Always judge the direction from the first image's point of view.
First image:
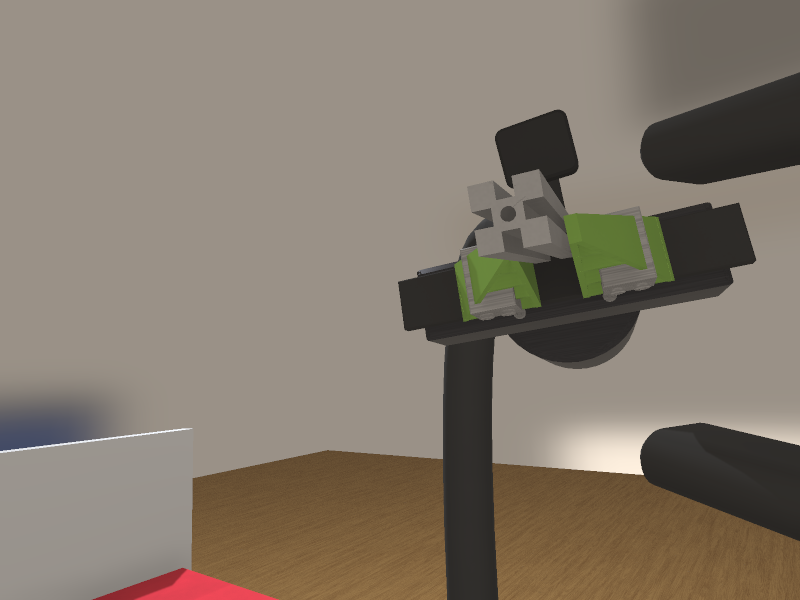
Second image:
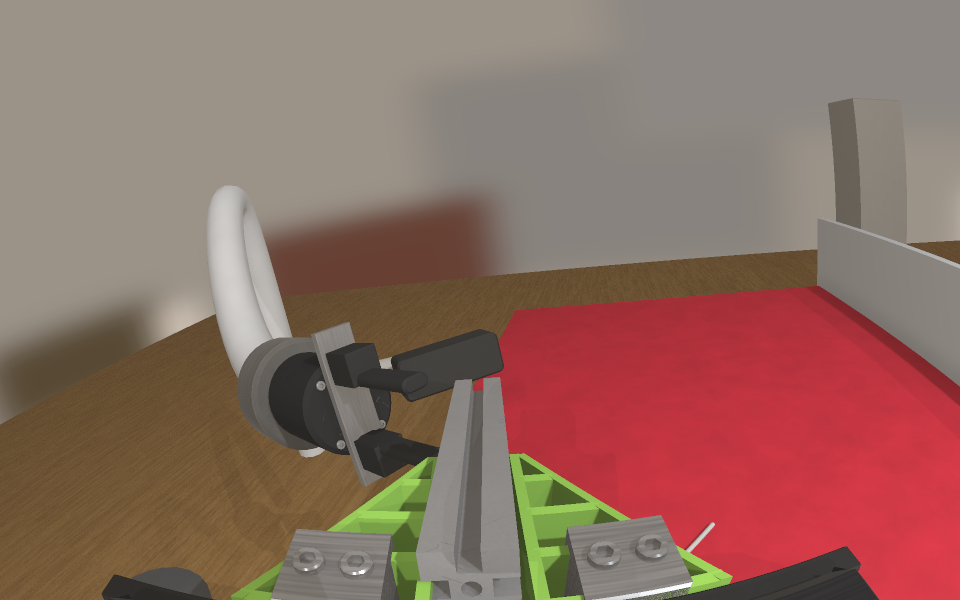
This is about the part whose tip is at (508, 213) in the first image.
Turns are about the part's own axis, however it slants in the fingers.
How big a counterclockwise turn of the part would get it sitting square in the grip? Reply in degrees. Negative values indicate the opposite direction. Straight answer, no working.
3
